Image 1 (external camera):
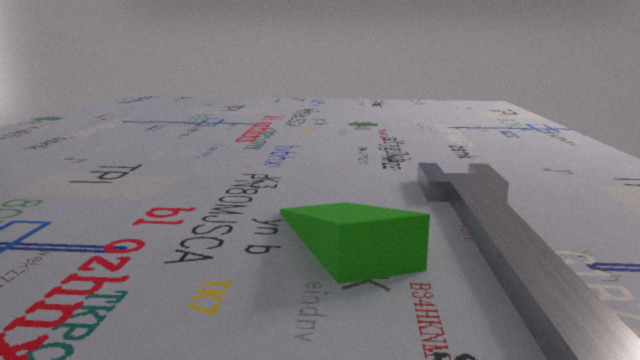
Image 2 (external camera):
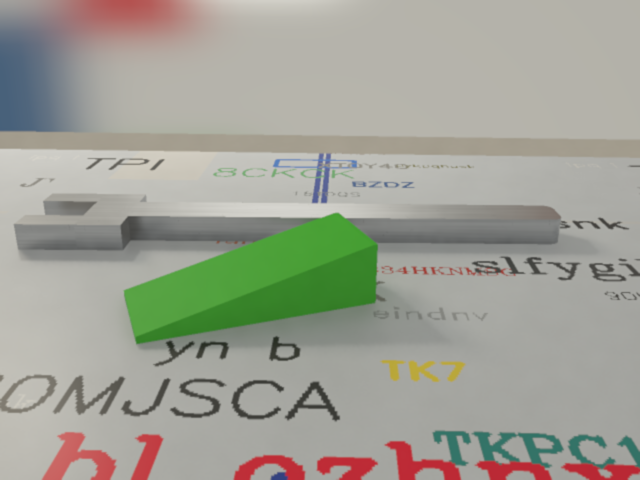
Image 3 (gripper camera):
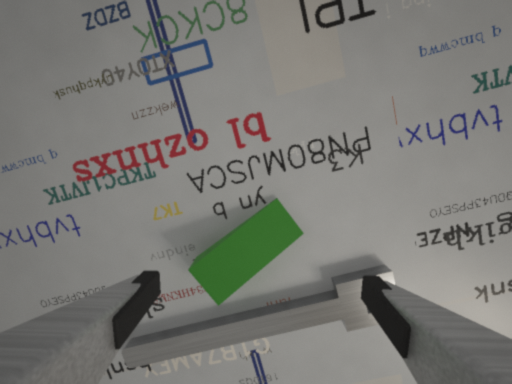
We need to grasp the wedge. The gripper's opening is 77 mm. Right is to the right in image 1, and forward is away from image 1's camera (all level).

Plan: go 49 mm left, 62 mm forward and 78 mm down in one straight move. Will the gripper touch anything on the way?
No.
